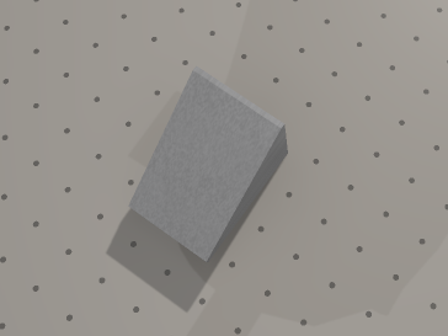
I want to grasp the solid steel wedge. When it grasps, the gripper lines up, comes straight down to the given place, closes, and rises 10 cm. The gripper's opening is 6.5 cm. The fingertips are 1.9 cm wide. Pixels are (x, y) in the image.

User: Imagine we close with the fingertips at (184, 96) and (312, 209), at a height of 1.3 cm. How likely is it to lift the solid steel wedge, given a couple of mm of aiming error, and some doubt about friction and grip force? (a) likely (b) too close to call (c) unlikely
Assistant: a
